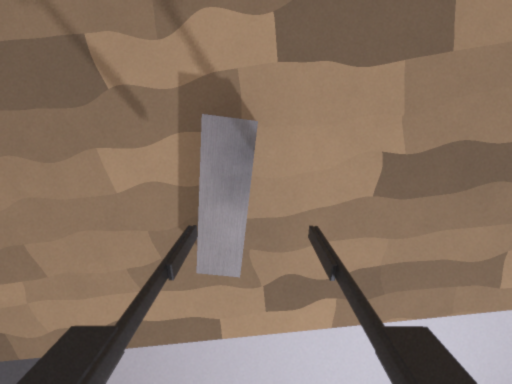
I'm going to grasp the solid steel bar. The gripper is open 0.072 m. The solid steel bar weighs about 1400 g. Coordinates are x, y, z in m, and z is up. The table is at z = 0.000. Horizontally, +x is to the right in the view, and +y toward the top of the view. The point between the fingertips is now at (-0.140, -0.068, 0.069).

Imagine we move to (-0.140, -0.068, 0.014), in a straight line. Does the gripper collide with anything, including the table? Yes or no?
Yes

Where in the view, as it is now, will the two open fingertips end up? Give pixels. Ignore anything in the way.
(214, 202) and (292, 202)

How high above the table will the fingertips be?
0.014 m

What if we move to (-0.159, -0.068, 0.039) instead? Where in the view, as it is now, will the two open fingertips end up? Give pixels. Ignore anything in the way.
(184, 212) and (275, 213)

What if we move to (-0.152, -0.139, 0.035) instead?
(202, 280) and (280, 280)
